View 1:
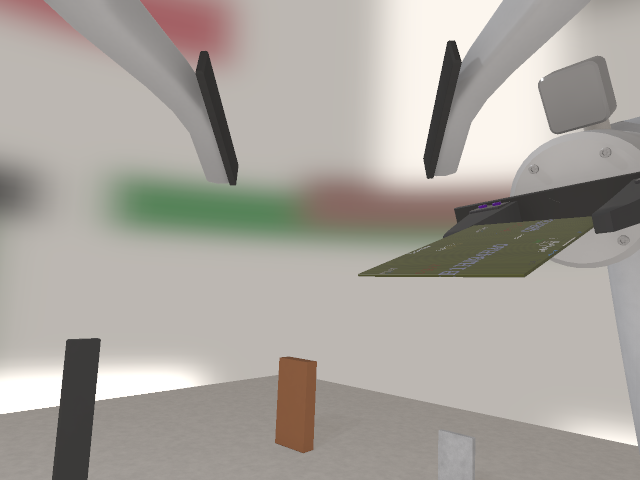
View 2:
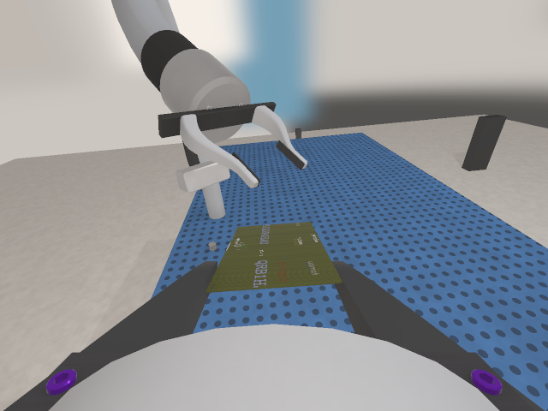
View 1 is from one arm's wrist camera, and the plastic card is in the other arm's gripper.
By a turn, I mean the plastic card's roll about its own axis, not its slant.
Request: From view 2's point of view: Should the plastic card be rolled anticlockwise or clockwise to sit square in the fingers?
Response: Clockwise
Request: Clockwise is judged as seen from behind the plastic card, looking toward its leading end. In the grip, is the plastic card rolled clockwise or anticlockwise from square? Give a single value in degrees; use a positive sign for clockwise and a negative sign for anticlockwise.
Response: -4
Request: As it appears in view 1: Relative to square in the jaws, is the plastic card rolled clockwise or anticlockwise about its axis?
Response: Clockwise
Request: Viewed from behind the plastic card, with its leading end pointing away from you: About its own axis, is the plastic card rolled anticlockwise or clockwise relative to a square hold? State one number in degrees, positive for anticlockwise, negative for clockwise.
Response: 4
